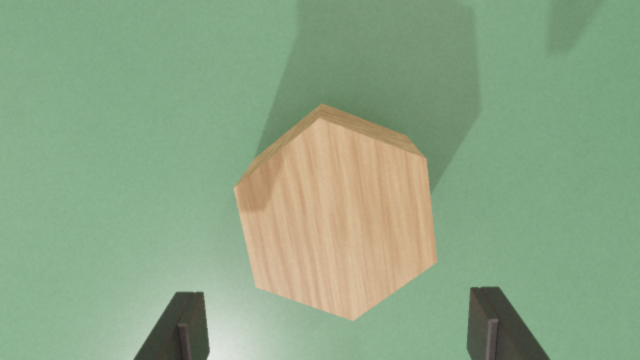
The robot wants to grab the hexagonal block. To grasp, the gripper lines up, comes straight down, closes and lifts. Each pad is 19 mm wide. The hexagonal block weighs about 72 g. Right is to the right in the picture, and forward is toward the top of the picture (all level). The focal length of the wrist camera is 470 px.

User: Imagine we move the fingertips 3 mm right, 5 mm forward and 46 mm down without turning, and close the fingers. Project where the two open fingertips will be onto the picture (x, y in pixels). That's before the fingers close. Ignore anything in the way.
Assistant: (246, 238) and (440, 234)

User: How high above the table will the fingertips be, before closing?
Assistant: 20 mm

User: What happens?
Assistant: It's held firmly, and lifts cleanly.
